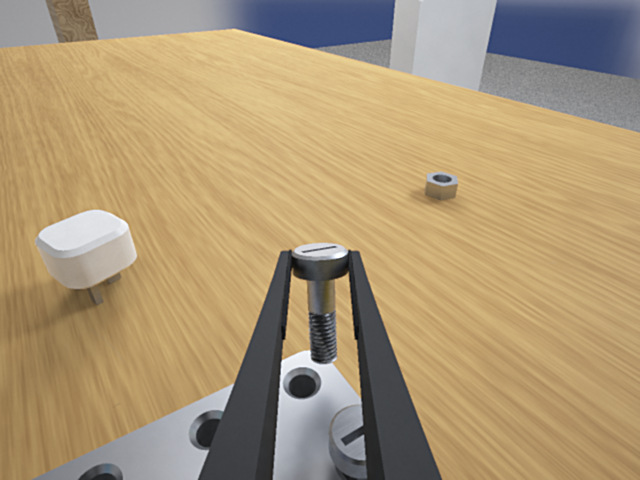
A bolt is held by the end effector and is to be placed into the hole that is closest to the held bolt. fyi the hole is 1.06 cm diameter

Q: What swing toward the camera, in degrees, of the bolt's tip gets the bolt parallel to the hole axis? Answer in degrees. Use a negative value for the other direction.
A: -20.2
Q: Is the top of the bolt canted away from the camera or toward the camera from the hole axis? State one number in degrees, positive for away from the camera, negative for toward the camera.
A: +20.2
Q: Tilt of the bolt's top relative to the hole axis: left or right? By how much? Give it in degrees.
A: left, 1.6°
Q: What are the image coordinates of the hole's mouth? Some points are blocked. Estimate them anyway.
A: (302, 382)
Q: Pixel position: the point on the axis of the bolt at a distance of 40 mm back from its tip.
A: (319, 250)
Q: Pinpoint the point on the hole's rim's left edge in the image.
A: (288, 382)
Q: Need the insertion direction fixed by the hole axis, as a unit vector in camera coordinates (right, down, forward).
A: [0.00, 0.83, 0.56]
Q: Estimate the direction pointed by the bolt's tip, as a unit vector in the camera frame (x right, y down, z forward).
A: [0.04, 0.97, 0.24]
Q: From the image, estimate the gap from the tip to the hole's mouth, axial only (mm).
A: 13.8 mm
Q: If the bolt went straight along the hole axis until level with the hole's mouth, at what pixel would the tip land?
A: (323, 382)
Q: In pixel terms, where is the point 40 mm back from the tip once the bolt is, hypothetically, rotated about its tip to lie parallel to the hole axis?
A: (324, 269)
